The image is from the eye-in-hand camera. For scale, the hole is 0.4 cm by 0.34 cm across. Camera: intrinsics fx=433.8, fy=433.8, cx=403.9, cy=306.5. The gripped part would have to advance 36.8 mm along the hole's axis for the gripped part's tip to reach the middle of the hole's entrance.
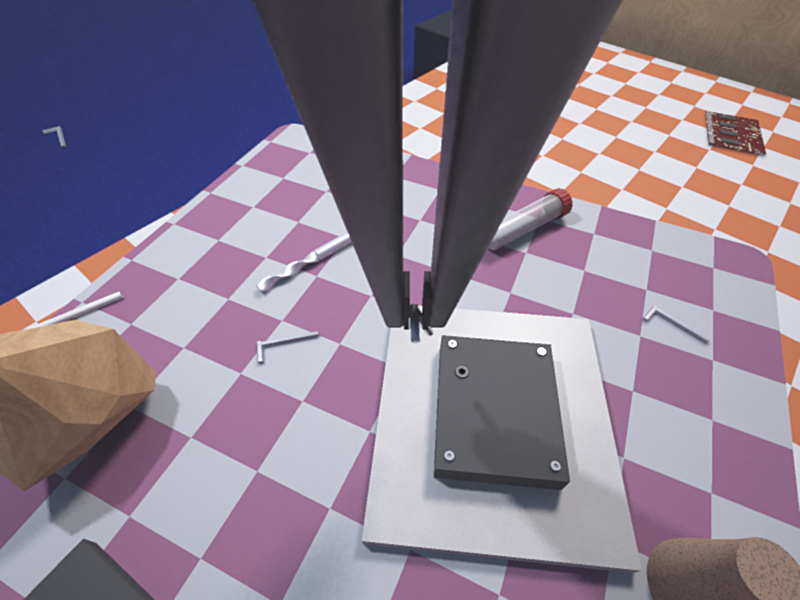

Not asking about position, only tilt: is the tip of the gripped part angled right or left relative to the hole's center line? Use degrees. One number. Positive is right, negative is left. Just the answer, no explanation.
9

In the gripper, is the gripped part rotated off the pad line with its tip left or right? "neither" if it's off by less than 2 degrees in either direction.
Right

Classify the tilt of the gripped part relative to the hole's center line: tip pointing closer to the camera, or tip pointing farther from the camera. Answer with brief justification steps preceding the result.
Tip at (429, 332)
30 mm back along its center line: (414, 311)
If it were straight, that would be at (435, 282)
The difference has a component of 26.1 px closer to the camera
At about 2.29 px/mm, that's 26.1 / 2.29 = 11.4 mm
Its top leans asin(11.4 / 30) = 22° that way, so its tip points farther from the camera
Answer: Farther

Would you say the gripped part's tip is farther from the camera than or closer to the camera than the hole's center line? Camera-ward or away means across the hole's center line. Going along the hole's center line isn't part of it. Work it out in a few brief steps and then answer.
Tip at (429, 332), hole at (462, 371)
Gap along the axis ≈ 36.8 mm
Pushed straight in, it lands at (425, 377)
Its miss has a component of 13.3 px closer to the camera
Scale that way ≈ 1.87 px/mm
Offset = 13.3 / 1.87 = 7.1 mm
Answer: Closer

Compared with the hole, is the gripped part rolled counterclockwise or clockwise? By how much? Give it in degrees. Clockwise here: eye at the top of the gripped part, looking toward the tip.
Can't tell exactly from this view: somewhere between 6 degrees clockwise and 32 degrees counterclockwise. A closer look or another angle would help.

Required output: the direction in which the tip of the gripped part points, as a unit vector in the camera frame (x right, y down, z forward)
[0.22, 0.30, 0.93]
